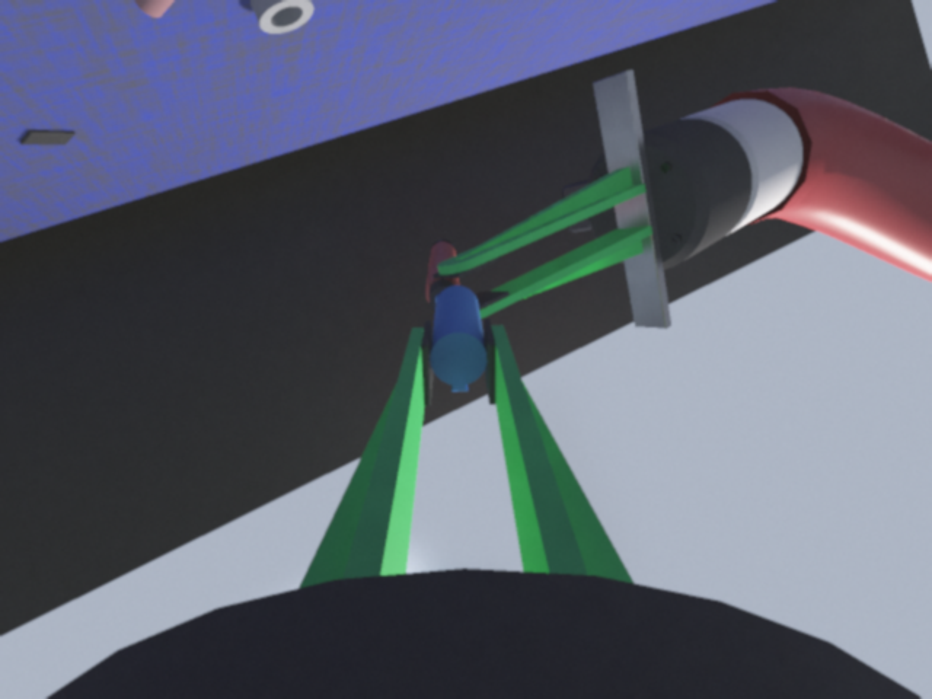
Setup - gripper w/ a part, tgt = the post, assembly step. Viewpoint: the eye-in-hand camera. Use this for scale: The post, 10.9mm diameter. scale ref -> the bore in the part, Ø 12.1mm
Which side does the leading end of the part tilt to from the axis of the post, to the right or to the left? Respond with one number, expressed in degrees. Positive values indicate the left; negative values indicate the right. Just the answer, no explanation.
-1
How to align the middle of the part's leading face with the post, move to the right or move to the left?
Left
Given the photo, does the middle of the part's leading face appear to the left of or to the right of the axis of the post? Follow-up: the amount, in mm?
5 mm right
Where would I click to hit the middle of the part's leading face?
[457, 306]
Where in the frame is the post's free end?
[442, 304]
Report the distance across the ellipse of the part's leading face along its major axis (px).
42
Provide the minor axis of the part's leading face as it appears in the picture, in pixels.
40
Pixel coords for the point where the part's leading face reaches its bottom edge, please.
[456, 326]
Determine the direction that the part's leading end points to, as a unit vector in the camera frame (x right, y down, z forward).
[0.02, -0.33, 0.94]
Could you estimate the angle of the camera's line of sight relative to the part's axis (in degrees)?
15
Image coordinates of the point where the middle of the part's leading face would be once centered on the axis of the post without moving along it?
[442, 306]
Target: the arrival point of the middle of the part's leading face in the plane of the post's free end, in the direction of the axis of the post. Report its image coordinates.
[456, 304]
